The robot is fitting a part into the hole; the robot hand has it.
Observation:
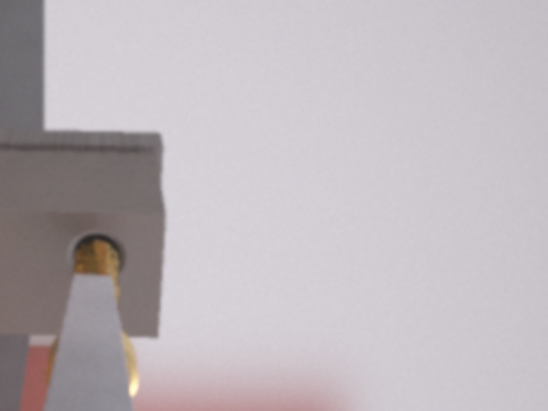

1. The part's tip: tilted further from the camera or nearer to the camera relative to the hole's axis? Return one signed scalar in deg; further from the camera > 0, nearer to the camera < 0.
5
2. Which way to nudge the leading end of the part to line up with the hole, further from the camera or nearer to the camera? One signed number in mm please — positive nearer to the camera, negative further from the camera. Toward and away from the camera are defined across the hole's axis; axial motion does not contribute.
0
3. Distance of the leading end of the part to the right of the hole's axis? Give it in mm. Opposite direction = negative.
0
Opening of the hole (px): (96,257)
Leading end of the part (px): (96,260)
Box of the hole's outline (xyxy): [72, 235, 120, 278]
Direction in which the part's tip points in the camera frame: [0.04, -0.37, 0.93]
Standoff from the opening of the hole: 2 mm
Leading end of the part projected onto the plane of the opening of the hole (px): (96,257)
